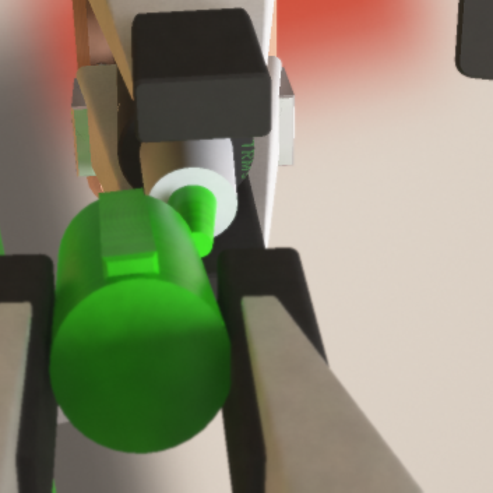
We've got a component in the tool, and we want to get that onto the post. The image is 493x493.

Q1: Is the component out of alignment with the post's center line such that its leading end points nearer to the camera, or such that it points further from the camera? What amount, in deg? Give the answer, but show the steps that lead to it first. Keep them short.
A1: Leading end at [127, 259]
30 mm back along its center line: [138, 341]
If it were straight, that would be at [131, 420]
The difference has a component of 67.0 px nearer to the camera
At about 6.6 px/mm, that's 67.0 / 6.6 = 10.2 mm
Its tail end leans asin(10.2 / 30) = 20° that way, so its leading end points further from the camera
Answer: Further, 20°
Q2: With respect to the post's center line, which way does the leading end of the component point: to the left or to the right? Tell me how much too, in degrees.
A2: Left, 3°
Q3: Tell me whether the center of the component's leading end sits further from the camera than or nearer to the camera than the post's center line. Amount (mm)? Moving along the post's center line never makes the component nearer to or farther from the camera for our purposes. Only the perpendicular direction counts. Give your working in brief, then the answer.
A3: Leading end at [127, 259], post at [196, 245]
Gap along the axis ≈ 3.8 mm
Pushed straight on, it lands at [127, 243]
Its miss has a component of 6.1 px nearer to the camera
Scale that way ≈ 5.67 px/mm
Offset = 6.1 / 5.67 = 1.1 mm
Answer: Nearer, 1.1 mm
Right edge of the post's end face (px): [212, 244]
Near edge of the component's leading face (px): [121, 192]
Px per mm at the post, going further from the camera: 5.7
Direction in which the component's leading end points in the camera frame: [-0.03, -0.14, 0.99]
